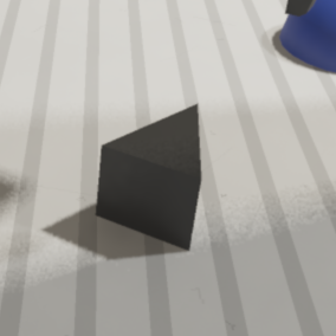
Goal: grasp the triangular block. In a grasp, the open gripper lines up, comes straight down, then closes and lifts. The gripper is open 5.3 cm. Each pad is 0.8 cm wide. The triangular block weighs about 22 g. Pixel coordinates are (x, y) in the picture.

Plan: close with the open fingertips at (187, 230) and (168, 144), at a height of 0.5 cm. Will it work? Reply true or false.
false
